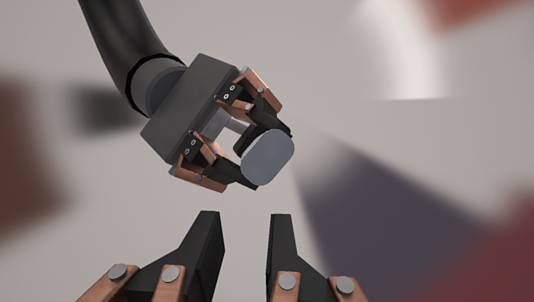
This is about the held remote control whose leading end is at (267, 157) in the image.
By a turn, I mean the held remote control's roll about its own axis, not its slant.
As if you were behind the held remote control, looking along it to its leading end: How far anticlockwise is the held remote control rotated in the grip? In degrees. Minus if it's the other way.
+6.3
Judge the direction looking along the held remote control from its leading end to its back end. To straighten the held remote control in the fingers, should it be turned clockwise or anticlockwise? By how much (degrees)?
Anticlockwise, 6.3°
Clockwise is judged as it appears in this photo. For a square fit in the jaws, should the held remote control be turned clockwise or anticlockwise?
Anticlockwise
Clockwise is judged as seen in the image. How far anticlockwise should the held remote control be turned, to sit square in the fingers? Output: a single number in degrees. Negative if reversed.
+6.3
